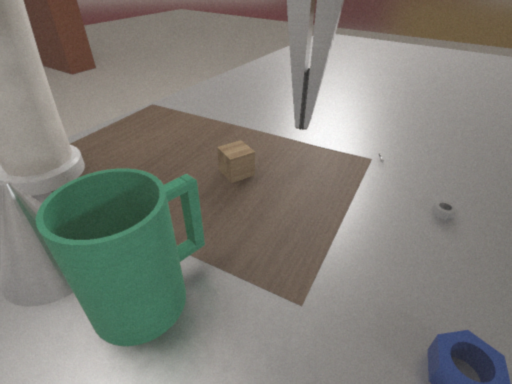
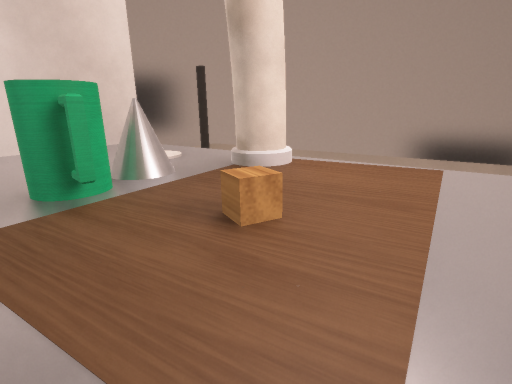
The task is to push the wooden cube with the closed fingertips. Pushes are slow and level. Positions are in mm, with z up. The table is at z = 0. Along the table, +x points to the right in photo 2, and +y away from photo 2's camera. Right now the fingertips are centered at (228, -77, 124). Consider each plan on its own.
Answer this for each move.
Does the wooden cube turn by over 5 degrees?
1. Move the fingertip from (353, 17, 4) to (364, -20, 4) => Yes
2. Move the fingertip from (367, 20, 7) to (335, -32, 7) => Yes
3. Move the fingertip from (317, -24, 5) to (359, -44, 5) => Yes
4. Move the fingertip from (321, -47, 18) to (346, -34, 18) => No
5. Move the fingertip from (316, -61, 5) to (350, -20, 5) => Yes
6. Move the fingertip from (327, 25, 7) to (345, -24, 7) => Yes
